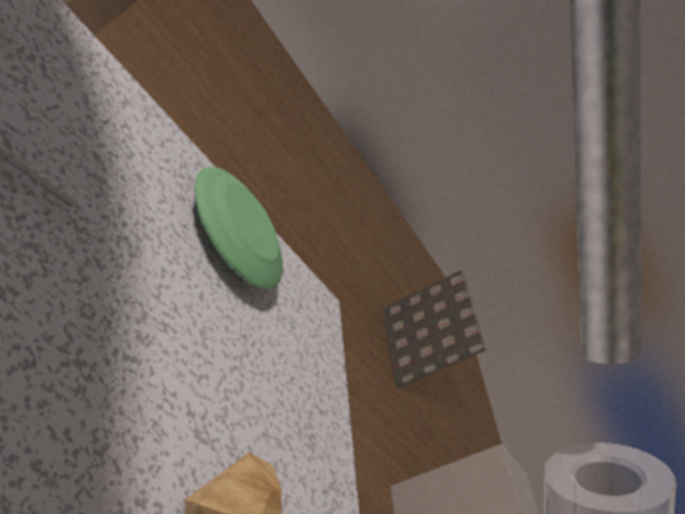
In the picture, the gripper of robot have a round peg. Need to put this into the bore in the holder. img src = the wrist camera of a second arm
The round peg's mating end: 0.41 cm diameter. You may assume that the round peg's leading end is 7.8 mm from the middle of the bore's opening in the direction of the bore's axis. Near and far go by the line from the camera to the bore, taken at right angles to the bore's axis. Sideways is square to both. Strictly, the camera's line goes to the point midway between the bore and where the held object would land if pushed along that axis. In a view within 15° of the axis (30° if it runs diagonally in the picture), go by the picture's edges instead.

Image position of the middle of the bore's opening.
(607, 474)
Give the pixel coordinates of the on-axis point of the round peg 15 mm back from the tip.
(607, 137)
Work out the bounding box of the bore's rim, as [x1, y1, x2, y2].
[574, 457, 641, 492]
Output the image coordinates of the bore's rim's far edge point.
(608, 458)
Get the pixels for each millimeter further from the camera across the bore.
7.7
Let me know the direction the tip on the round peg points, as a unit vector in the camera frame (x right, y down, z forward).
[0.13, 0.94, 0.30]
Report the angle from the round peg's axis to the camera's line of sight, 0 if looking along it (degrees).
69
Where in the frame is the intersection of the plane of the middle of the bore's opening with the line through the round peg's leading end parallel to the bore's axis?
(607, 448)
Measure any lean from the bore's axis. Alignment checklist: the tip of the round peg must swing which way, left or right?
left
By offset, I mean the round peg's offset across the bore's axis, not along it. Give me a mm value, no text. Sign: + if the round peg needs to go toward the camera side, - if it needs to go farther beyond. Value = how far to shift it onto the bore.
3.6
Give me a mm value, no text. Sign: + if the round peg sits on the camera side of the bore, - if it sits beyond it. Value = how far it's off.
-3.6
